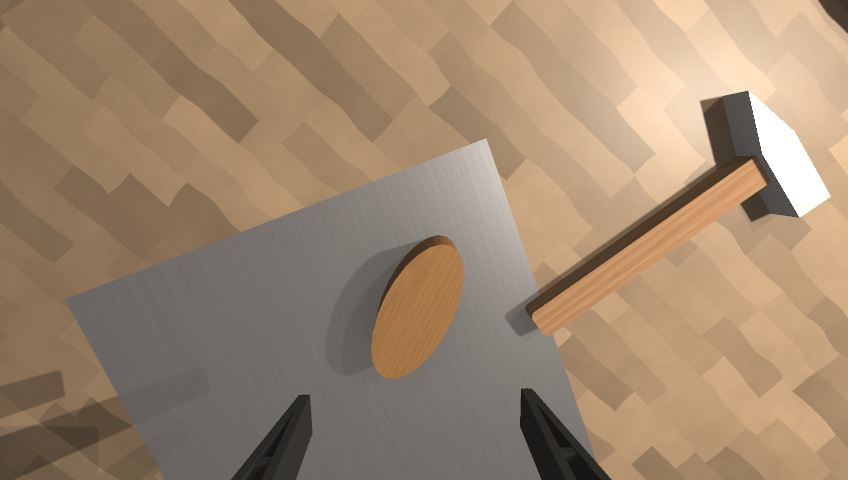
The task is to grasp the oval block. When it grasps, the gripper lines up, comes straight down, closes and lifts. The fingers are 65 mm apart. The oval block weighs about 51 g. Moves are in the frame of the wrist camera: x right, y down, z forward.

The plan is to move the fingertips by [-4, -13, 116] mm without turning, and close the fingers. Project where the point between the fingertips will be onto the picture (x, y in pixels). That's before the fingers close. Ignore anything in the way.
[412, 310]

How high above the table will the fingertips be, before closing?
28 mm

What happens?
It's held firmly, and lifts cleanly.

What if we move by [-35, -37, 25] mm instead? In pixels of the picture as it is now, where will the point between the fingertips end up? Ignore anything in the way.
[322, 283]

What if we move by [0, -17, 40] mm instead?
[418, 330]

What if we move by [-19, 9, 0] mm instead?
[355, 441]

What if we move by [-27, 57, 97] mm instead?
[369, 446]

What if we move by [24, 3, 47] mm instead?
[475, 374]

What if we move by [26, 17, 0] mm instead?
[500, 466]

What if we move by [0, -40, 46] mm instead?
[418, 272]
